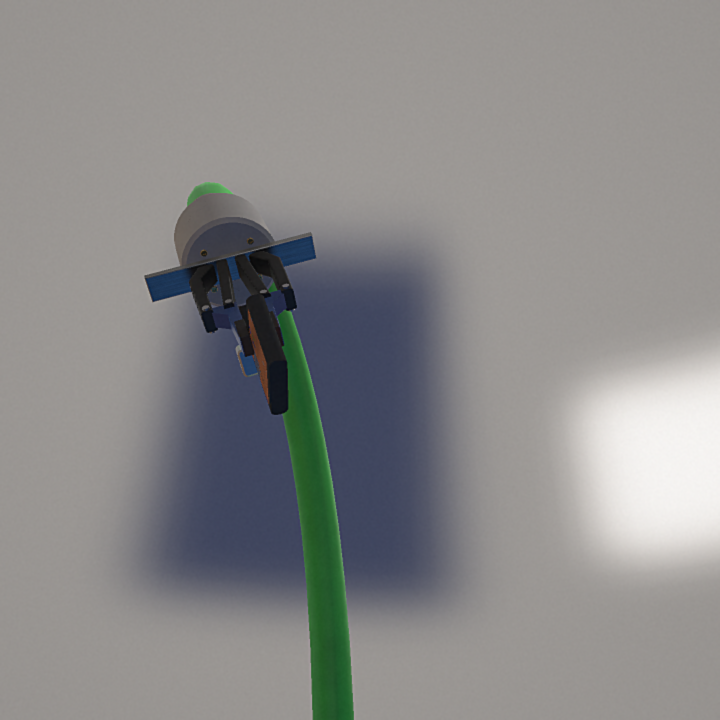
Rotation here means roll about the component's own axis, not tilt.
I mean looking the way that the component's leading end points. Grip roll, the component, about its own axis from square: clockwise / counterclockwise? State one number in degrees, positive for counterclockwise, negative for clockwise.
+6
